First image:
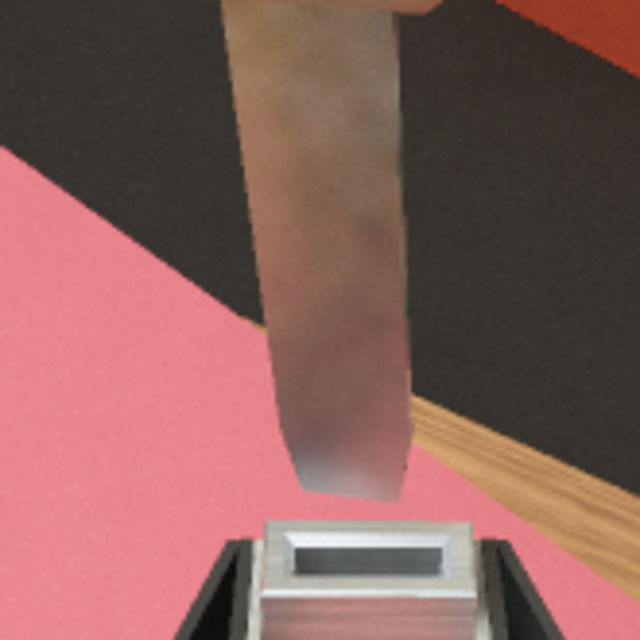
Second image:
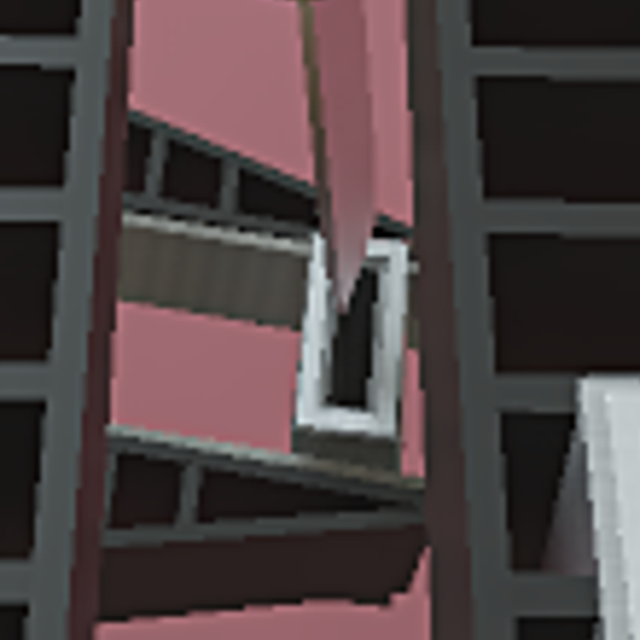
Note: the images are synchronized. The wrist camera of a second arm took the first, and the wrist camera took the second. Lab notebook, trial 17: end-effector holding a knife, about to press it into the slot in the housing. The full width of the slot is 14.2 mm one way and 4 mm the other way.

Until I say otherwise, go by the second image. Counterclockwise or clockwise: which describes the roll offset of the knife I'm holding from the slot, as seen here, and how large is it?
Clockwise, 13°.
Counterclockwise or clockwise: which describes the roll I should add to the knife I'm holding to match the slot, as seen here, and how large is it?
Counterclockwise, 13°.
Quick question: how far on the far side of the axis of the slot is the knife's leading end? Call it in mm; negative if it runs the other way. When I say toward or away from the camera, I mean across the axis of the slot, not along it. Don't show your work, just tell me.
1.6
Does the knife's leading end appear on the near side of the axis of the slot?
no
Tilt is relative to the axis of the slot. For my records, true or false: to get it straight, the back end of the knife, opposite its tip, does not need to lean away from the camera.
True
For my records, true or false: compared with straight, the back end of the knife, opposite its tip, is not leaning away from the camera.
False
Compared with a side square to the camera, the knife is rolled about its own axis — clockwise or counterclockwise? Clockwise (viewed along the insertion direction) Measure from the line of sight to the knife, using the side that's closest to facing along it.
clockwise
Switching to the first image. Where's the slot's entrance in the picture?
(368, 554)
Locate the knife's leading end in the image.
(351, 494)
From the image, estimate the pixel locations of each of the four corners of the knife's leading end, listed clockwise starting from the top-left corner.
(303, 485), (401, 498), (399, 504), (302, 490)
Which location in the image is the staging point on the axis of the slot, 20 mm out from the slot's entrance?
(370, 391)
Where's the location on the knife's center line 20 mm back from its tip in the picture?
(336, 325)
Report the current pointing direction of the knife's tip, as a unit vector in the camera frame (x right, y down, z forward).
[0.06, 0.61, 0.79]
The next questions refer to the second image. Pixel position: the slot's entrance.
(353, 330)
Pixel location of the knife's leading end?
(355, 270)
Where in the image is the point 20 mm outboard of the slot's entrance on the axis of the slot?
(354, 214)
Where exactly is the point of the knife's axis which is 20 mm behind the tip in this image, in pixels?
(343, 136)
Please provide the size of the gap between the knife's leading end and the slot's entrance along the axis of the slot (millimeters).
7.9 mm
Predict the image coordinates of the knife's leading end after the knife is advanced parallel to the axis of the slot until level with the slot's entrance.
(355, 315)
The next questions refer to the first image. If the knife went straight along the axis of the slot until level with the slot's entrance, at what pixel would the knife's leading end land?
(351, 554)
